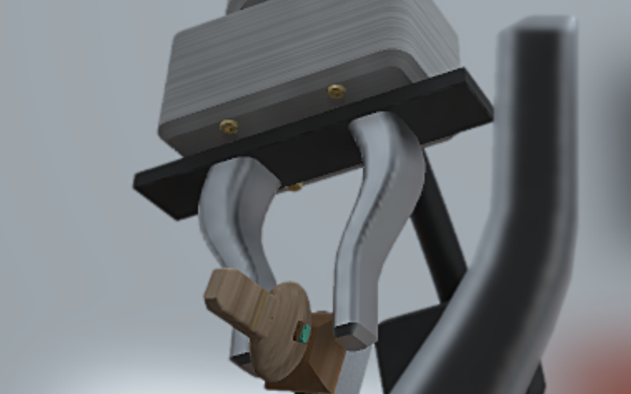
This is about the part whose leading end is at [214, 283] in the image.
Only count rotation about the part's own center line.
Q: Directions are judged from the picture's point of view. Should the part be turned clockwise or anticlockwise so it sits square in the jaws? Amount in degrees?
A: anticlockwise, 17.2°

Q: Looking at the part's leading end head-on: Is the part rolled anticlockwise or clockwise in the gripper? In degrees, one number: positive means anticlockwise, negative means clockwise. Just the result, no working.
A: -17.2
